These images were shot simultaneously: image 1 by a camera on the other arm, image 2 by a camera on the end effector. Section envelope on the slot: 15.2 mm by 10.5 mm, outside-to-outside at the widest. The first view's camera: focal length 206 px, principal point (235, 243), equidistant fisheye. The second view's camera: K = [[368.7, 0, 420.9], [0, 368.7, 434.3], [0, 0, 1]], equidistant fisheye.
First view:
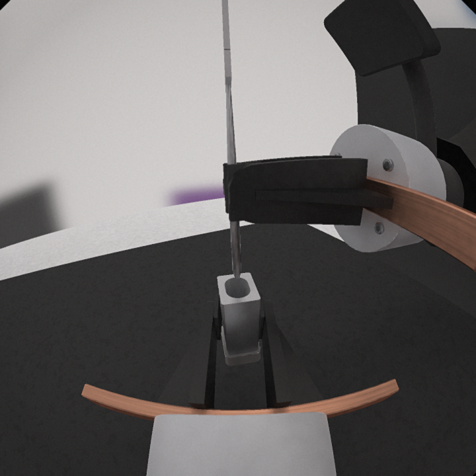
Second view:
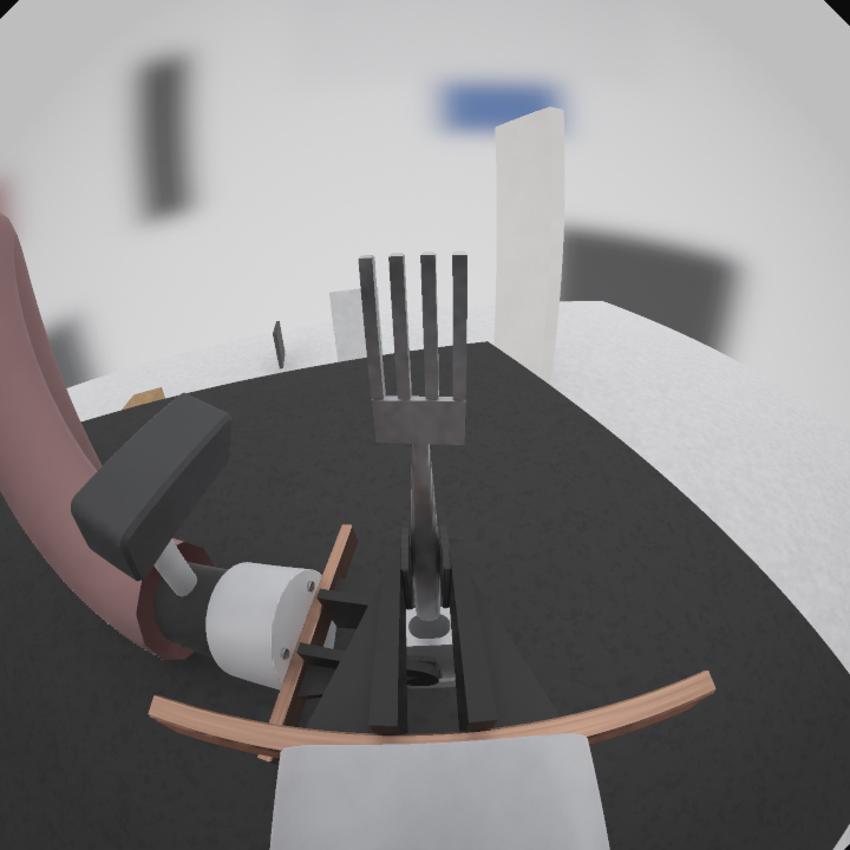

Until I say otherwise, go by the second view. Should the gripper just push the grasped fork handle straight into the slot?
Not yet. Roll the grasped fork handle 7.3° counterclockwise, as seen from its back end. Then push it straight in.
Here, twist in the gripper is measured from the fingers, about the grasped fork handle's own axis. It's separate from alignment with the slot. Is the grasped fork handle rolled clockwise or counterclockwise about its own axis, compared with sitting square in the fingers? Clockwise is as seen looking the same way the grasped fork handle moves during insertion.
Clockwise
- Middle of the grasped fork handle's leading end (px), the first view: (237, 275)
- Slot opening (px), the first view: (237, 287)
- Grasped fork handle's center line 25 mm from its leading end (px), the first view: (234, 218)
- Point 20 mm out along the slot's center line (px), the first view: (235, 245)
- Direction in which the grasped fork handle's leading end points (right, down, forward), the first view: [0.04, 0.90, 0.42]
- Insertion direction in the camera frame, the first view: [0.04, 0.90, 0.42]
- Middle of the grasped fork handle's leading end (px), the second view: (428, 618)
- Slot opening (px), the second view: (429, 626)
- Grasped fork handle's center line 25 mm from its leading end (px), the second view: (426, 577)
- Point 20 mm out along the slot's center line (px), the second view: (428, 597)
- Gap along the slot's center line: 6.3 mm
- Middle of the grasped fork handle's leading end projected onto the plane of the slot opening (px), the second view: (428, 626)
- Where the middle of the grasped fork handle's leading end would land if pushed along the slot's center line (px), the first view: (237, 287)
